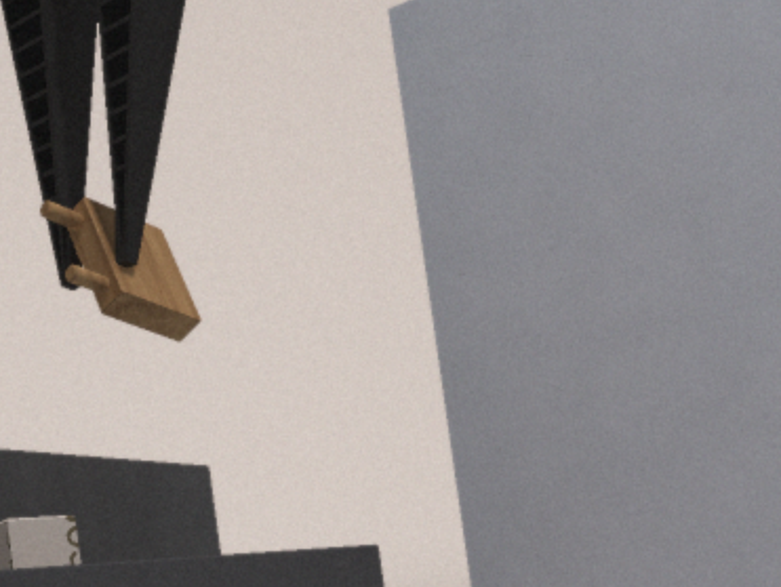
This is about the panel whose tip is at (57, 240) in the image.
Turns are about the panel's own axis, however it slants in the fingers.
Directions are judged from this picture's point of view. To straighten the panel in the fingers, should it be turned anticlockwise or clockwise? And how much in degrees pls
Clockwise, 25.3°

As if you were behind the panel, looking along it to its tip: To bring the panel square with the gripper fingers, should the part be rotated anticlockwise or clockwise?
Anticlockwise

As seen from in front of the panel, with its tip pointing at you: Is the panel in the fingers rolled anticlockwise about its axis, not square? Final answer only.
Yes

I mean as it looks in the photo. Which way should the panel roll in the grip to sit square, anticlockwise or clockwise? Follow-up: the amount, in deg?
Clockwise, 25.3°
